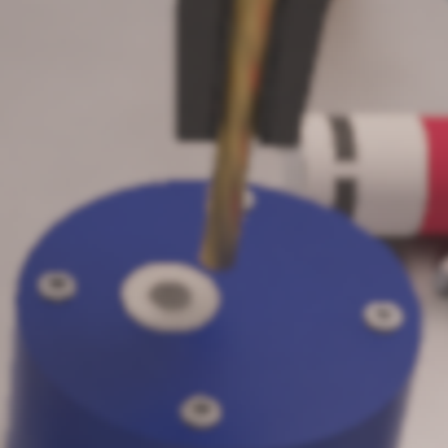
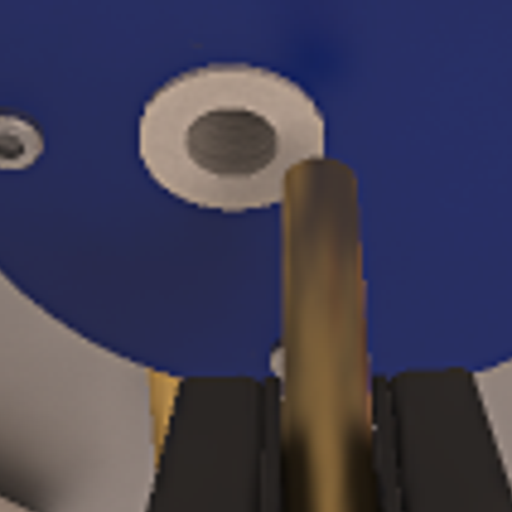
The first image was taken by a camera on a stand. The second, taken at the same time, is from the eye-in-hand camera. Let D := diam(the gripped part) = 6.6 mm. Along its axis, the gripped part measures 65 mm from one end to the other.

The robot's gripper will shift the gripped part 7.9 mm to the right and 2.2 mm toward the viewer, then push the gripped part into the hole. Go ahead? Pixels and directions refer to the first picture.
No. That move goes the wrong way. Move the gripped part 7.9 mm to the left and 2.2 mm toward the viewer. Then guide it straight in.
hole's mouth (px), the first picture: [170, 295]
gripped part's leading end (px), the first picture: [218, 262]
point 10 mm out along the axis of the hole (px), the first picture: [175, 254]
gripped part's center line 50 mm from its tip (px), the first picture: [248, 41]
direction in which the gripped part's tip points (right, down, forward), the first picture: [-0.03, 0.69, 0.72]
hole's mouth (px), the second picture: [231, 143]
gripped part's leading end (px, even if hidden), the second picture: [319, 180]
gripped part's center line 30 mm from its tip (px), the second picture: [328, 432]
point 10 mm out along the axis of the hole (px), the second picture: [228, 213]
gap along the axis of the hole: 7.5 mm
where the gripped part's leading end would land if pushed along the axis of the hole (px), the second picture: [317, 128]
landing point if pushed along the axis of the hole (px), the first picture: [214, 292]
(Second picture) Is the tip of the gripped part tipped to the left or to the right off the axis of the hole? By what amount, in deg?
0 deg
